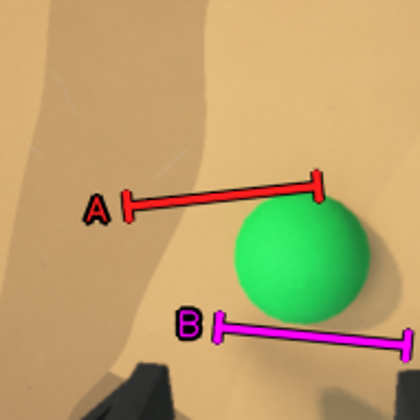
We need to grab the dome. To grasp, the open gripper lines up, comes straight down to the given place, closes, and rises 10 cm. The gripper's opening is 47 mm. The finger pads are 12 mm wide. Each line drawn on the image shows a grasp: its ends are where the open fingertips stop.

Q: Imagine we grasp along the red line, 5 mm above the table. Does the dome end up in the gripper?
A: No
